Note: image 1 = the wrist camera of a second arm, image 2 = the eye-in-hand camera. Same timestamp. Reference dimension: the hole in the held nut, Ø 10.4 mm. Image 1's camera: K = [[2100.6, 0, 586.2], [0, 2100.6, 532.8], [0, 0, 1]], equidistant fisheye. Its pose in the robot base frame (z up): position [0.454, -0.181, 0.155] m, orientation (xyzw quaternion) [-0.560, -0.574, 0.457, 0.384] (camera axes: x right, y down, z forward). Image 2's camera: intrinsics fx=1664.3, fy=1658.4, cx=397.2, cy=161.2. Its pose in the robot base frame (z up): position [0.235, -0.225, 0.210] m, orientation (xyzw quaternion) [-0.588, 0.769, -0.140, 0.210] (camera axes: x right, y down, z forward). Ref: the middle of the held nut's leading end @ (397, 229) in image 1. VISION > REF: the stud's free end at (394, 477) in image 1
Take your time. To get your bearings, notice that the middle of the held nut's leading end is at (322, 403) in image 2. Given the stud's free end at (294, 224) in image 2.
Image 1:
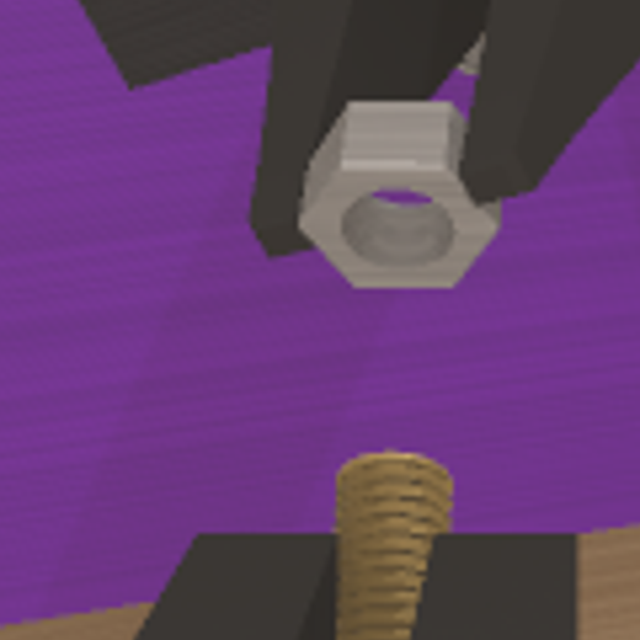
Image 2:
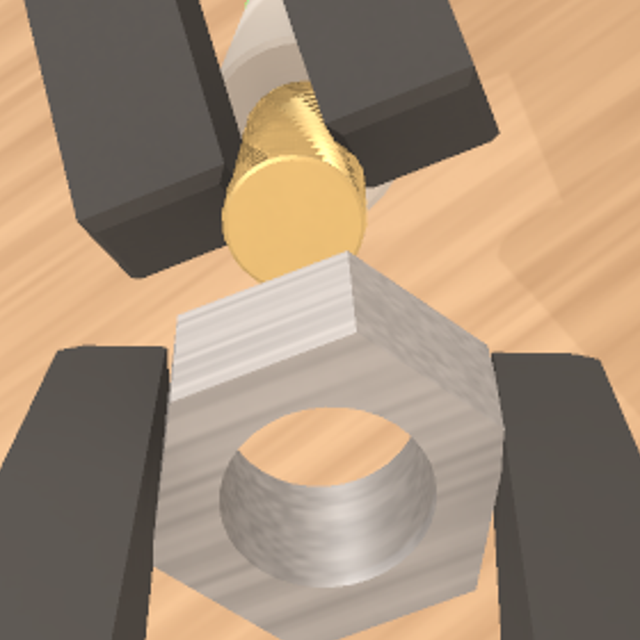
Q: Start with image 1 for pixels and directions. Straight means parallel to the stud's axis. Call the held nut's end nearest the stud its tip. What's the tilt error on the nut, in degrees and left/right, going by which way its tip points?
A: 2.7° left
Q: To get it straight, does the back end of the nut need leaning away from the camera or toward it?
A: Toward the camera
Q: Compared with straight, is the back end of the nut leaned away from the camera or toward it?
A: Away from the camera
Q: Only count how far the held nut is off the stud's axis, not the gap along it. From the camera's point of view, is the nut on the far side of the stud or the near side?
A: The far side
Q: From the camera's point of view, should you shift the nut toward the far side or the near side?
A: The near side
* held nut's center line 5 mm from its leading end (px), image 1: (402, 191)
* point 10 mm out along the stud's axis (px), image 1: (399, 373)
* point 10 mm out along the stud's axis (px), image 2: (289, 267)
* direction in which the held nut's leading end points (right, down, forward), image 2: [-0.08, -0.41, 0.91]
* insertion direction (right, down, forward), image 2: [-0.03, -0.23, 0.97]
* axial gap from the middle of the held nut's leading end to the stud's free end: 26.8 mm
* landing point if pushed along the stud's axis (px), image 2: (326, 258)
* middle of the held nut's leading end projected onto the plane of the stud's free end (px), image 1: (384, 493)
